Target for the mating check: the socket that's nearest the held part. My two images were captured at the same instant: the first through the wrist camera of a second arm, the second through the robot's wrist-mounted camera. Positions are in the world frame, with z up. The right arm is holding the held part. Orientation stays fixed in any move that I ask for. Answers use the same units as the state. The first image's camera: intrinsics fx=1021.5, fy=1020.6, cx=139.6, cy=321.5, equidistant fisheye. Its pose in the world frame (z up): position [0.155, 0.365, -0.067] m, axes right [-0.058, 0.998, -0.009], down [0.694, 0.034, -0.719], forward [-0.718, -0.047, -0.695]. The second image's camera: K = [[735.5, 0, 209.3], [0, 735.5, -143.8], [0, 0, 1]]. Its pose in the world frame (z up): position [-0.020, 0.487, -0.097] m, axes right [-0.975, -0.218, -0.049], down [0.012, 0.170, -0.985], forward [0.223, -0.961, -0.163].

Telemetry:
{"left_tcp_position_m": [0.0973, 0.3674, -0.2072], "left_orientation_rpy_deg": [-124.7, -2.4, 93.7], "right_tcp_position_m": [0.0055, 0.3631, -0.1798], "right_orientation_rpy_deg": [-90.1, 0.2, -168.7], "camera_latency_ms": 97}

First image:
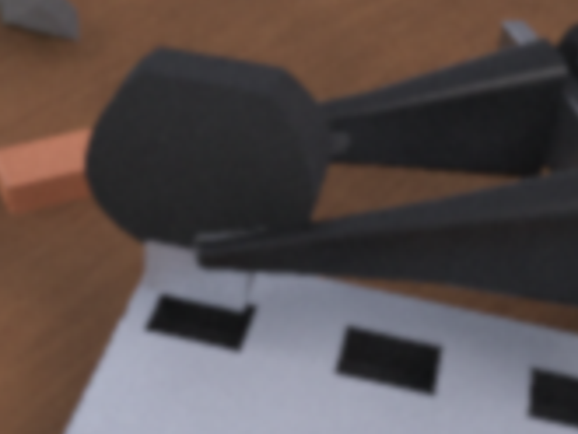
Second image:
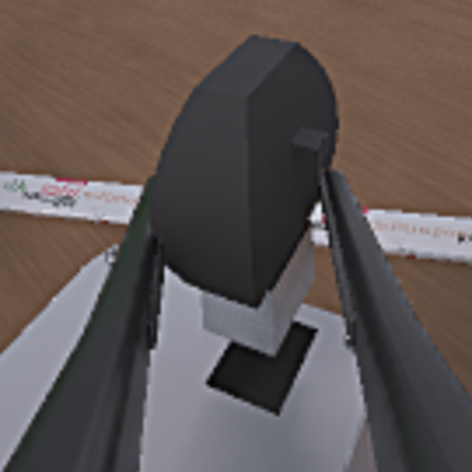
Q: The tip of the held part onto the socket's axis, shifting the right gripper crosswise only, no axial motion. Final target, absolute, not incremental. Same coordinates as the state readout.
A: [0.0055, 0.3631, -0.1798]
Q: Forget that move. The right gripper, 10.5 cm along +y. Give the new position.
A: [0.0055, 0.4681, -0.1798]
